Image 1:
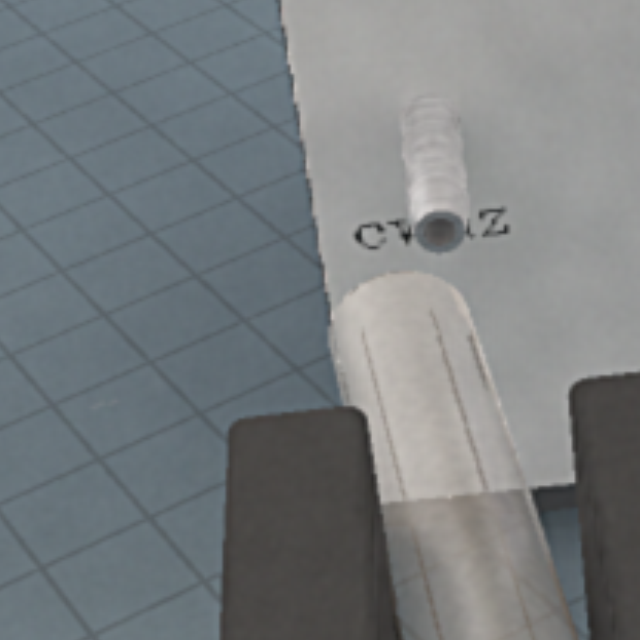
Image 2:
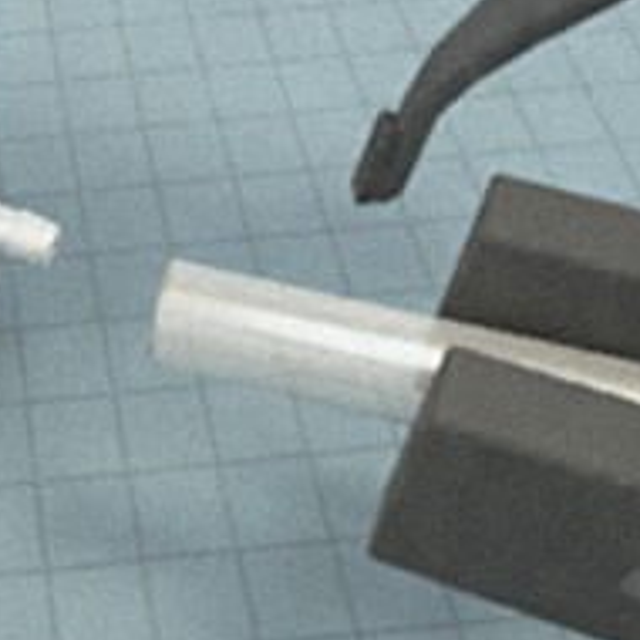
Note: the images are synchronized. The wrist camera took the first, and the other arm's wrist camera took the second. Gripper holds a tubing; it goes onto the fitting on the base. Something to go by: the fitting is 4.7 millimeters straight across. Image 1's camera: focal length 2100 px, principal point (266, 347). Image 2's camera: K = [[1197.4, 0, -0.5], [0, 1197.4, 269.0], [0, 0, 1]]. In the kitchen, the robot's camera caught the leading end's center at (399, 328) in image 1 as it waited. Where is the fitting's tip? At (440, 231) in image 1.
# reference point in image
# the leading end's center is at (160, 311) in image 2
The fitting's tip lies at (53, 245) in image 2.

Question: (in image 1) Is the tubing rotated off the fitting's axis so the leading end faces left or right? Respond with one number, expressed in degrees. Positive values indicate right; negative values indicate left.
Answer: -7

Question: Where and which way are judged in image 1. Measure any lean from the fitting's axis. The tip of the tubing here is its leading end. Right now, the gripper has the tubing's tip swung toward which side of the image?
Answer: Left

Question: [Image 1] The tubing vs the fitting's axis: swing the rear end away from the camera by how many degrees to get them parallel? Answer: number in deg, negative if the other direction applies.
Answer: +1

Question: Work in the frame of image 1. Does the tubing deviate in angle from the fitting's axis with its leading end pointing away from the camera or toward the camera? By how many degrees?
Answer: away, 1°
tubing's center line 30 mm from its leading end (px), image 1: (484, 631)
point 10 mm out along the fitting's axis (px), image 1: (447, 312)
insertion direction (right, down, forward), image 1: [0.02, -0.58, 0.81]
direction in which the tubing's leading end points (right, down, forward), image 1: [-0.10, -0.56, 0.82]
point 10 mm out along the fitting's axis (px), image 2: (153, 279)
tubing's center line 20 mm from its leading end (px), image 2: (387, 364)
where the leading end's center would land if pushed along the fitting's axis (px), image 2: (39, 269)
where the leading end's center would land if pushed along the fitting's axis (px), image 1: (393, 232)

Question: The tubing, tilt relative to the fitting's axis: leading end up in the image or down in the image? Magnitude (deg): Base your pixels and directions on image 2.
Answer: down, 6°

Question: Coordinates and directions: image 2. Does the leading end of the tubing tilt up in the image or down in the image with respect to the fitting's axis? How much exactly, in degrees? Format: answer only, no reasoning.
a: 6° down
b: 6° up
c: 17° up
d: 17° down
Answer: a
